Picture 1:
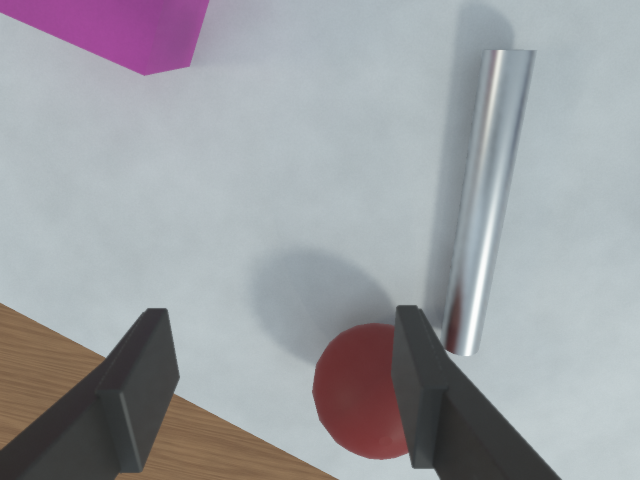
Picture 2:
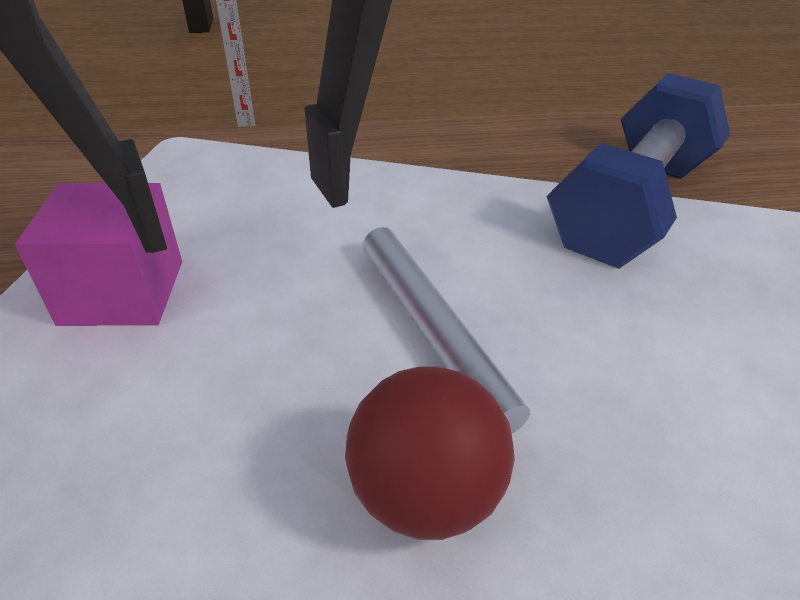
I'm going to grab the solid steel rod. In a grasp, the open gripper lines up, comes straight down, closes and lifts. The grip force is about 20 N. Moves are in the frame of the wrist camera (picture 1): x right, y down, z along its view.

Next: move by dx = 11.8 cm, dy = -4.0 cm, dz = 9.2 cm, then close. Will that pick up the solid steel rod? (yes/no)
no

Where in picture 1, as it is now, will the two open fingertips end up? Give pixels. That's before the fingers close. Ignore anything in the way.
(472, 219) and (598, 218)

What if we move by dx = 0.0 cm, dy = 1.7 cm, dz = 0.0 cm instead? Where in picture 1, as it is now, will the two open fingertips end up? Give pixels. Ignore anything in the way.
(174, 403) and (393, 400)

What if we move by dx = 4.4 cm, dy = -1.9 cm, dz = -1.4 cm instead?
(327, 281) and (572, 278)
